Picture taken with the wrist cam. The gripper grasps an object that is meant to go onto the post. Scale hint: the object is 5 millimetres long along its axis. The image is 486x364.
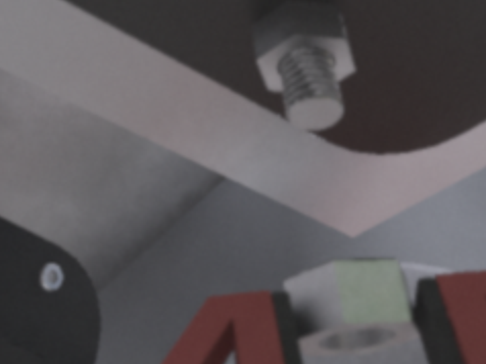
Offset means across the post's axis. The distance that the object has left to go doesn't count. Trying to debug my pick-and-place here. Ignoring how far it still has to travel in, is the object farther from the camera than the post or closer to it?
Closer
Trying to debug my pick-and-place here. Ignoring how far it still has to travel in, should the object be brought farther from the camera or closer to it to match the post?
Farther
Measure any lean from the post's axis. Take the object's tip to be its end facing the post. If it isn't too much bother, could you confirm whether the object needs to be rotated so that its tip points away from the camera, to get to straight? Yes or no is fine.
Yes
